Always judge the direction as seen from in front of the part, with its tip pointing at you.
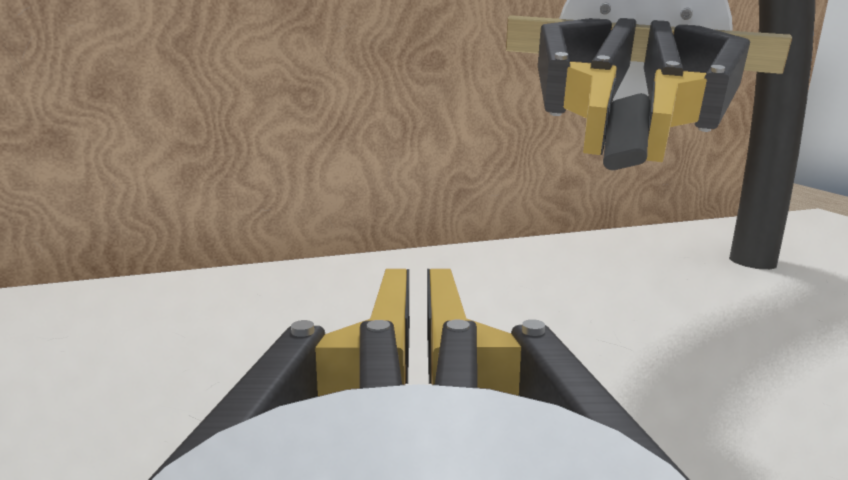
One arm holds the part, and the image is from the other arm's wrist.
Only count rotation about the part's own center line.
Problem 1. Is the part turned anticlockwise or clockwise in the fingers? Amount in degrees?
anticlockwise, 23.3 degrees
